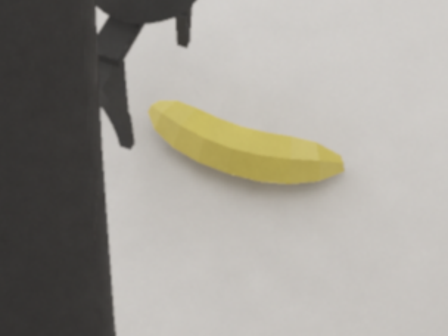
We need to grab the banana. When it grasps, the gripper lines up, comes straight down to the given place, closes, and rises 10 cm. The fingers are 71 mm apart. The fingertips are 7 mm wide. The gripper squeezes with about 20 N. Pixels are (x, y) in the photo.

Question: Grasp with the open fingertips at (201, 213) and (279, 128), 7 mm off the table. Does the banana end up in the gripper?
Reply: Yes
